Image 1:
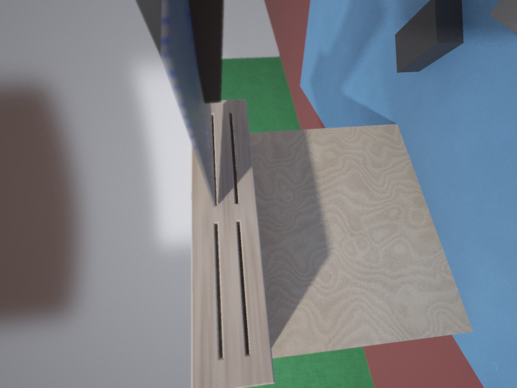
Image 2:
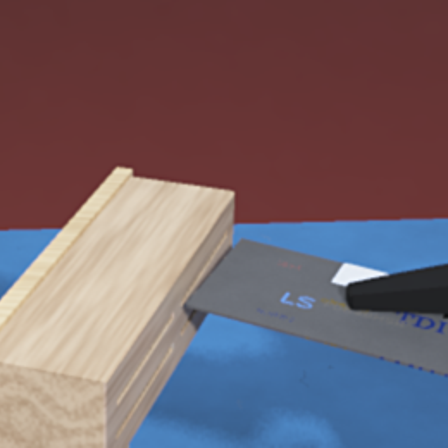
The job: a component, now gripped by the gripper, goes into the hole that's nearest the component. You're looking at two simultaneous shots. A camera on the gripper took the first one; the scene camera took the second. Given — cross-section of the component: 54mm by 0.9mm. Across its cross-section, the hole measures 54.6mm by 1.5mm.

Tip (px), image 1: (212, 155)
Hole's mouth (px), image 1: (213, 155)
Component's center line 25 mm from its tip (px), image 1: (207, 129)
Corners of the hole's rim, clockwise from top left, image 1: (210, 115), (213, 114), (216, 203), (213, 203)
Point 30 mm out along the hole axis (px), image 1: (203, 118)
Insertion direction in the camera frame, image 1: [-0.04, 0.35, 0.94]
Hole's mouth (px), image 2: (205, 266)
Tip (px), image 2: (214, 270)
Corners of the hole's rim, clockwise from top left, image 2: (226, 232), (225, 236), (182, 303), (182, 299)
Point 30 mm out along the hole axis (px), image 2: (296, 281)
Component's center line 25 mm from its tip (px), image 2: (288, 289)
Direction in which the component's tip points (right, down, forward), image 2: [-0.89, -0.18, 0.42]
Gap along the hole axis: 3.5 mm
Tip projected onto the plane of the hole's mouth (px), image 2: (203, 269)
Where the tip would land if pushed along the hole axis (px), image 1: (213, 159)

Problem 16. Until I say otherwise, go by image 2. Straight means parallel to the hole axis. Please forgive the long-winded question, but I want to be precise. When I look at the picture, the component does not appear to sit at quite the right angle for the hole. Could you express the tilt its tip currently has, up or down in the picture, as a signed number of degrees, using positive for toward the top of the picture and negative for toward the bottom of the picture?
+5°

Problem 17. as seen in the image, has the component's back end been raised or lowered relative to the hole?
it's been lowered.

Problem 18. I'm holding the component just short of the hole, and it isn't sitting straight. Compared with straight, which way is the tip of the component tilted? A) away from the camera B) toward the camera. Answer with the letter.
A

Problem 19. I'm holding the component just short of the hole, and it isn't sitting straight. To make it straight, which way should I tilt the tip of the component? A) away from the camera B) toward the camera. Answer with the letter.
B

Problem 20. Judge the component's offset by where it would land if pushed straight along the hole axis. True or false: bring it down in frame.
False

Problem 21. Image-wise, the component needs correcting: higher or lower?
Higher

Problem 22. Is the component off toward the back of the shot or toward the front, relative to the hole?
Toward the front
